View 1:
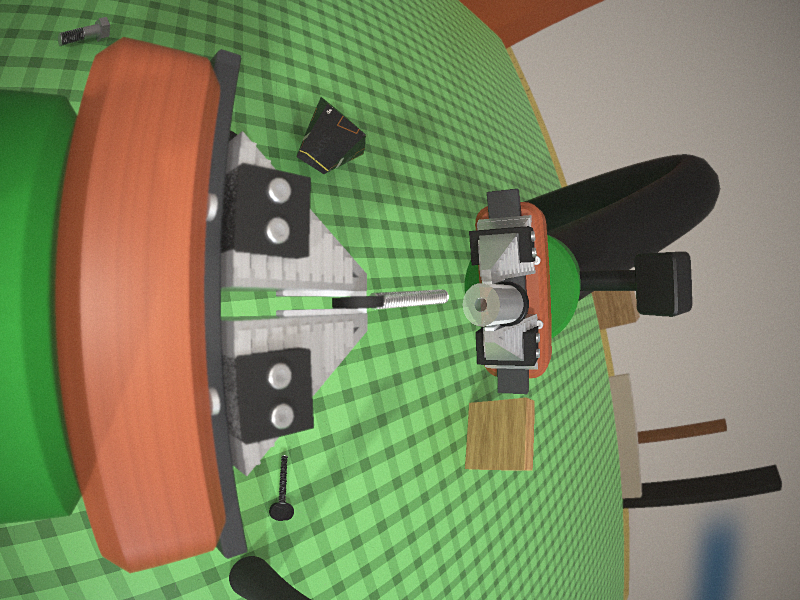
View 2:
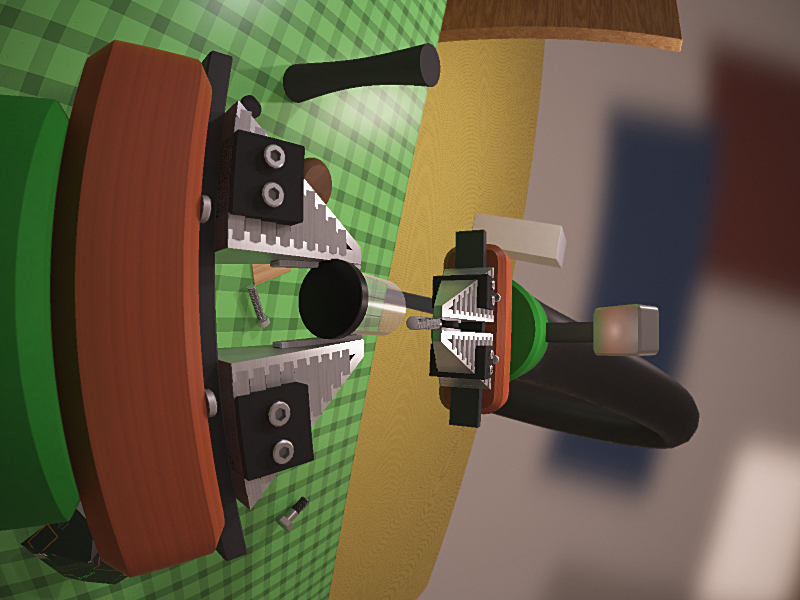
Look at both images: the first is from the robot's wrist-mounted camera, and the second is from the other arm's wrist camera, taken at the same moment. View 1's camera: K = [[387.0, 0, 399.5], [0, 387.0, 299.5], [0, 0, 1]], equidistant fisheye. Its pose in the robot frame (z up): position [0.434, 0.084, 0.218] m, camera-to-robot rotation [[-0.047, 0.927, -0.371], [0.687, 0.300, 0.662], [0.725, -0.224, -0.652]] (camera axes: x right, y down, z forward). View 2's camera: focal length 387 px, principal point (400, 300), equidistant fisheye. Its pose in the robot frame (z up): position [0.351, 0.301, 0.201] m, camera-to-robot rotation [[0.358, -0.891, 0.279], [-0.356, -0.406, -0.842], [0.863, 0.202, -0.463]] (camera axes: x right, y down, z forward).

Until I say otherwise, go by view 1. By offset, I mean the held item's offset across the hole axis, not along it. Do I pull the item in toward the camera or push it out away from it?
Pull it in toward the camera, 0.8 mm.
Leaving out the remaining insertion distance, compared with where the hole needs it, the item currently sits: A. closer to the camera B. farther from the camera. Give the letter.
B
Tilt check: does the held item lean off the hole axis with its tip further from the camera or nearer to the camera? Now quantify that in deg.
5° nearer
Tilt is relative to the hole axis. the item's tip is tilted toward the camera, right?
yes
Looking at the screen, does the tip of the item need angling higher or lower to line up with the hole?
Lower
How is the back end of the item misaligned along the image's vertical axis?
Tilted down
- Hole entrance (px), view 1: (480, 304)
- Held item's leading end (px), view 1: (443, 296)
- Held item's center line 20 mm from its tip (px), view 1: (400, 299)
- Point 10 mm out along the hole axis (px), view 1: (467, 305)
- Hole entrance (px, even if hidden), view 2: (380, 307)
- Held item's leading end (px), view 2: (412, 322)
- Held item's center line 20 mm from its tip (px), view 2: (429, 323)
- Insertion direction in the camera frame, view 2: [-0.45, -0.11, -0.88]
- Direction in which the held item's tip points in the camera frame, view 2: [-0.37, -0.07, -0.93]
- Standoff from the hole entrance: 24.1 mm
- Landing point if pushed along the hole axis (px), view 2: (377, 318)
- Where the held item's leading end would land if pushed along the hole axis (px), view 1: (478, 296)
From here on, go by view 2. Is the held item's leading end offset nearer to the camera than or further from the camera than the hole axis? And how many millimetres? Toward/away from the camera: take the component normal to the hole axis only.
0.4 mm further
